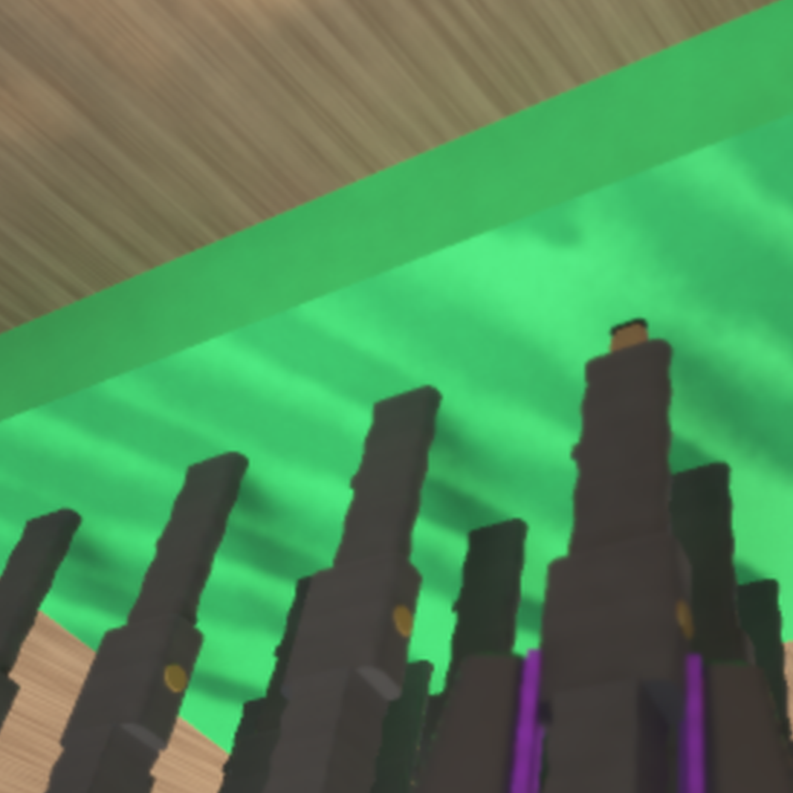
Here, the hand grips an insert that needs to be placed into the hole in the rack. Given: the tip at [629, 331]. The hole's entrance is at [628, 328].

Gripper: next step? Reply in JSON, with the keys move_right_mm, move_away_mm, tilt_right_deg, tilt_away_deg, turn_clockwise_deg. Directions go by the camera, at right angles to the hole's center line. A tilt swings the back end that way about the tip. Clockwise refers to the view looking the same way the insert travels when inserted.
{"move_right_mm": -0.1, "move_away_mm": 5.2, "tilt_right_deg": 0, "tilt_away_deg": 1, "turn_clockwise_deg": -1}
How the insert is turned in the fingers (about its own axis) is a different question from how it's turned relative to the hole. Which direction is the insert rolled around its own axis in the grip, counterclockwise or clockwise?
counterclockwise
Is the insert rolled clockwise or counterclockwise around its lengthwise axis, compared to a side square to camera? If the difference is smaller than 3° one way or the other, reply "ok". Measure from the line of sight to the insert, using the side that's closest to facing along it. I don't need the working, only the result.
counterclockwise
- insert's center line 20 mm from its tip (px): [622, 474]
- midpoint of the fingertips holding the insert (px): [612, 682]
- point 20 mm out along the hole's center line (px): [623, 461]
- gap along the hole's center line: 7.8 mm
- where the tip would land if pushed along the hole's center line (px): [631, 283]
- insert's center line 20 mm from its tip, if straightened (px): [624, 478]
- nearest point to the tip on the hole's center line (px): [626, 376]
